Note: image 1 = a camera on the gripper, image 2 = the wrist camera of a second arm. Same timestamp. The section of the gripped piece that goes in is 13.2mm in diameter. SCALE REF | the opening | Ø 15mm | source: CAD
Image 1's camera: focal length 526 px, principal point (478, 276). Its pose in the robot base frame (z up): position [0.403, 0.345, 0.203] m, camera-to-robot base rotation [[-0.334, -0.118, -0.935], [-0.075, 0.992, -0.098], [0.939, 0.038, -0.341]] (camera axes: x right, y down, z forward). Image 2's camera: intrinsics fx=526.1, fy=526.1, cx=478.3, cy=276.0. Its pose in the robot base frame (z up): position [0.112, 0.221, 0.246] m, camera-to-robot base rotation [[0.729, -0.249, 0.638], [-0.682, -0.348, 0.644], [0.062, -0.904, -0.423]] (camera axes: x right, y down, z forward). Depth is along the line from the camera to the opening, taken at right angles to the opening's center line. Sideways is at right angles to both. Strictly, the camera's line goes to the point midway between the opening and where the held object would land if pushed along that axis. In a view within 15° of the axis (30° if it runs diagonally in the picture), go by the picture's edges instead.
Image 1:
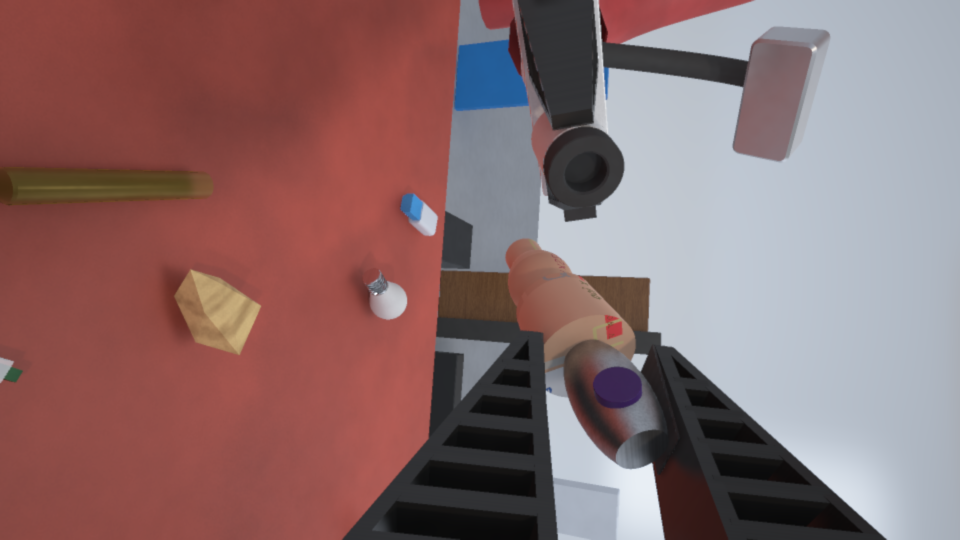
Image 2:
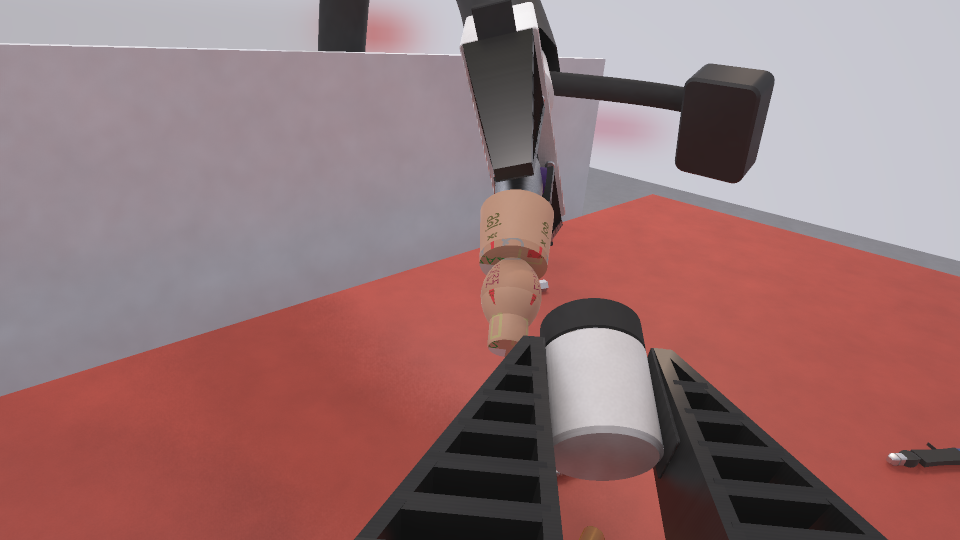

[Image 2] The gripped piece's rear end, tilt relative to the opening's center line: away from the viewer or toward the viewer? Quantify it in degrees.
Toward, 8.7°

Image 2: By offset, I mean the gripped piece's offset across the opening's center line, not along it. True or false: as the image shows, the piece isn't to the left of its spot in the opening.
False

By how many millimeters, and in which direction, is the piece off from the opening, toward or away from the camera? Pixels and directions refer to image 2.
24 mm away from the camera

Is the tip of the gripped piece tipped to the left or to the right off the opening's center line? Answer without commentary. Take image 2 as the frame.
Left

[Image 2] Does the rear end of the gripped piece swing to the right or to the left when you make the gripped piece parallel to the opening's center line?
Left

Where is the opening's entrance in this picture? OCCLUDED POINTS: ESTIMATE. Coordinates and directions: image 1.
(586, 173)

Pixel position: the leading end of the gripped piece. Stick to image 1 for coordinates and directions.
(522, 254)

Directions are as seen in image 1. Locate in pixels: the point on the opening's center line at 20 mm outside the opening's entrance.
(601, 199)

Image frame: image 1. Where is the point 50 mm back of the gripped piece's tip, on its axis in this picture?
(575, 340)

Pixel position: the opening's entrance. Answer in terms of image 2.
(589, 329)

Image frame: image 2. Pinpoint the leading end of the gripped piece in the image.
(507, 348)

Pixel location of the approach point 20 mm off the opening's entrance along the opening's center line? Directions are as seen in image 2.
(584, 276)

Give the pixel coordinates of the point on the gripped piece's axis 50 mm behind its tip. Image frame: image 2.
(515, 230)

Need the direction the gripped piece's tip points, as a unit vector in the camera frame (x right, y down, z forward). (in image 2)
[-0.10, 0.82, -0.56]

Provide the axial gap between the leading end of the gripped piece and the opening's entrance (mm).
11 mm

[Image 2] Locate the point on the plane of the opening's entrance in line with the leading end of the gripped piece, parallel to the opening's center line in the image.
(506, 376)

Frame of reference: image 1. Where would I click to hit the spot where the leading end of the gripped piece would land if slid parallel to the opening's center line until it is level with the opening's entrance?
(518, 238)

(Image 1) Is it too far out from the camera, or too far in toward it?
Too far out from the camera, 14 mm.
